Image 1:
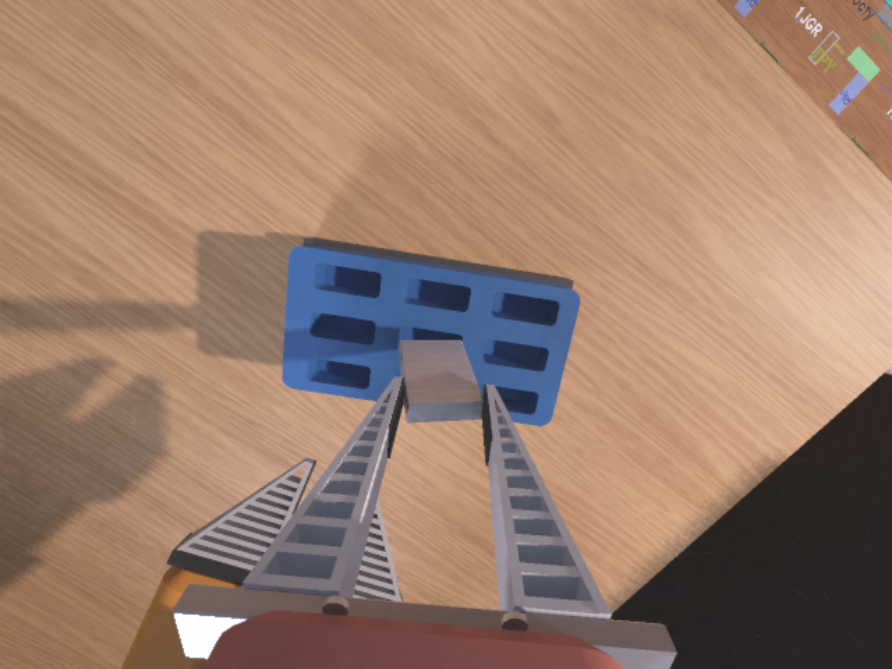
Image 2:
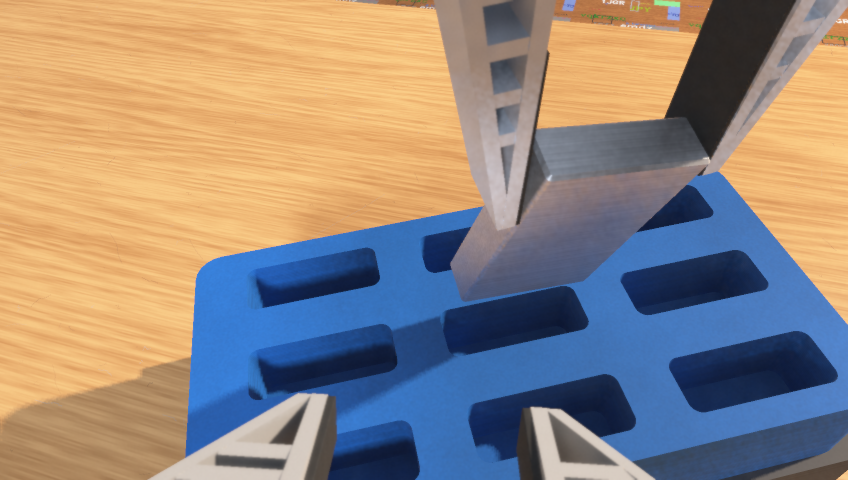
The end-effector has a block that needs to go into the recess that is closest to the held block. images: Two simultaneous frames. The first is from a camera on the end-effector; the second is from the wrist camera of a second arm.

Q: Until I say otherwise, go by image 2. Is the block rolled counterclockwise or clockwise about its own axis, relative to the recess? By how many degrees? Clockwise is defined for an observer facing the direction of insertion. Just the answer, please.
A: Counterclockwise, 5 degrees
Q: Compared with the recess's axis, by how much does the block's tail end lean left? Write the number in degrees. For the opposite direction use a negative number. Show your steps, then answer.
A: Leading end at (518, 272)
30 mm back along its center line: (572, 206)
If it were straight, that would be at (526, 178)
The difference has a component of 47.9 px right
At about 5.17 px/mm, that's 47.9 / 5.17 = 9.3 mm
Its tail end leans asin(9.3 / 30) = 18° that way, so its leading end points left
=> -18
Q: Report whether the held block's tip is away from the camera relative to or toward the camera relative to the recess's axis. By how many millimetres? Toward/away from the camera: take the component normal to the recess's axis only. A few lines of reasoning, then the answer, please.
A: Image 2: leading end at (518, 272), recess at (513, 319)
Image 1: leading end at (429, 347), recess at (429, 342)
Let g be the gap along the axis, d the offset away from image 2's camera, and s the offset to the right in image 2
s ≈ 0.1 mm
In image 2 it looks 11.1 mm out along the axis: 0.57 g + 0.82 d = 11.1
In image 1 it looks 2.7 mm out along the axis: 0.27 g - 0.91 d + 0.32 s = 2.7
Solving: g = 16.6 mm, d = 2.0 mm
=> Away, 2.0 mm
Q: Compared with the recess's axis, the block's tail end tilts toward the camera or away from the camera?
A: Toward
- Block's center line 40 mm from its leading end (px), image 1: (442, 398)
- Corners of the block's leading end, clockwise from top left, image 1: (400, 340), (460, 340), (458, 354), (399, 355)
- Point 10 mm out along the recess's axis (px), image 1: (428, 347)
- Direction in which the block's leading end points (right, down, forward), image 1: [-0.17, -0.52, 0.84]
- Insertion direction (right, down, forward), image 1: [0.01, -0.25, 0.97]
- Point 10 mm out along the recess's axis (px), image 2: (515, 296)
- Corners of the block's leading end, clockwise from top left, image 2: (452, 265), (568, 247), (581, 279), (463, 300)
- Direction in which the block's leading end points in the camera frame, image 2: [-0.22, 0.48, 0.85]
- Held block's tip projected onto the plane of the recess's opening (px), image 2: (514, 313)
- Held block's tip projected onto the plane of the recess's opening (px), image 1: (431, 339)
